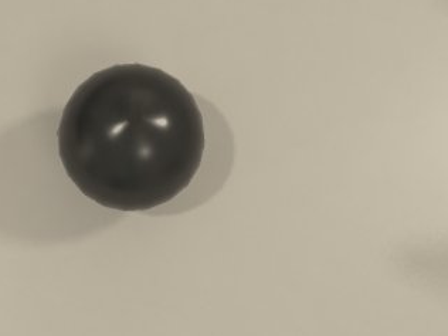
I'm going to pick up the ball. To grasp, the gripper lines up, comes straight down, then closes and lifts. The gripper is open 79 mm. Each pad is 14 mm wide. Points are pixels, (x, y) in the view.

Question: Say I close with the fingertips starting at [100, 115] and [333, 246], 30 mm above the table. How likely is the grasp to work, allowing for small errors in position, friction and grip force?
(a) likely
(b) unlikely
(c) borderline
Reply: b
